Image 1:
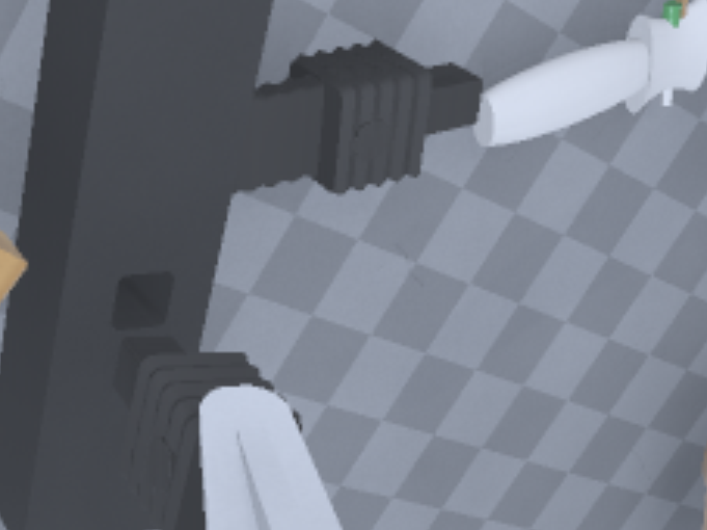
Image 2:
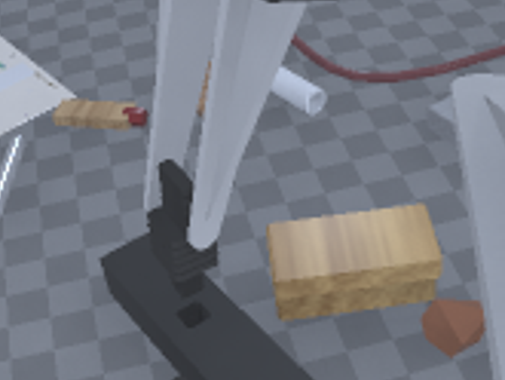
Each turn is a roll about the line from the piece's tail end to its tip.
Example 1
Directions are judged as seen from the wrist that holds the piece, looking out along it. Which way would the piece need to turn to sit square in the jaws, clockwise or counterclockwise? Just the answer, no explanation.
Counterclockwise
